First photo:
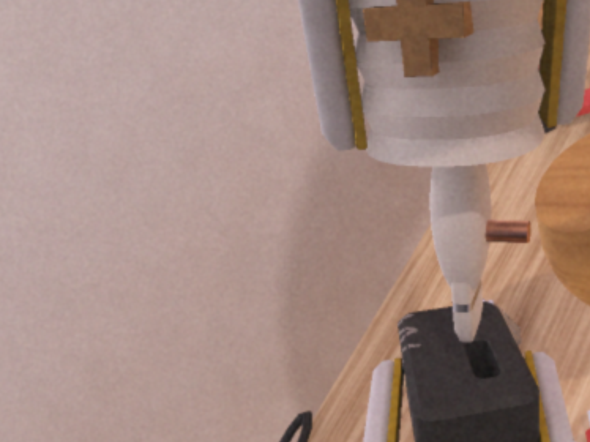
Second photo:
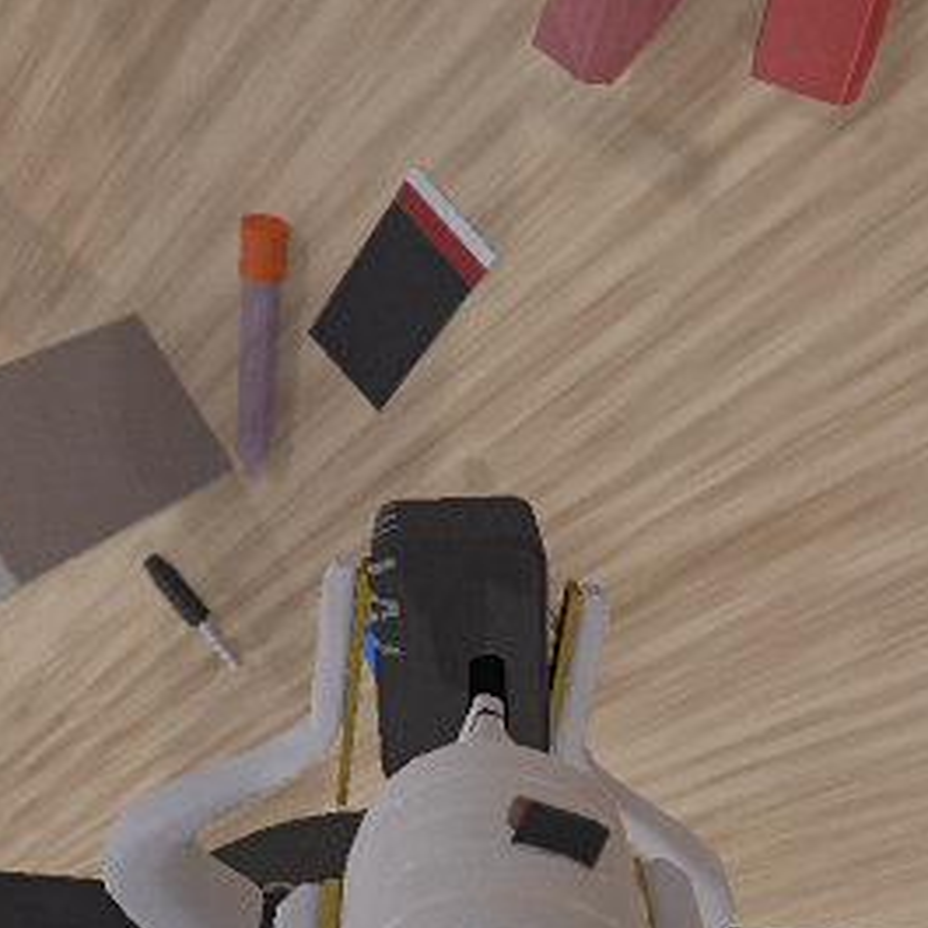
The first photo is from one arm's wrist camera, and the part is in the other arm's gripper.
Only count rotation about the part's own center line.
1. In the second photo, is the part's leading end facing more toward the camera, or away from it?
Away
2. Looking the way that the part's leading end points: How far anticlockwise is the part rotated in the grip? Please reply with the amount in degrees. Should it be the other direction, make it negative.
-25
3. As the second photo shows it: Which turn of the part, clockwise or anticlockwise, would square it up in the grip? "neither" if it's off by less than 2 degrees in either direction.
Anticlockwise
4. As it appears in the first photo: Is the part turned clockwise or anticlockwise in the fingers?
Clockwise
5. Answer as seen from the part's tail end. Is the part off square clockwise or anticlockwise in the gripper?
Clockwise
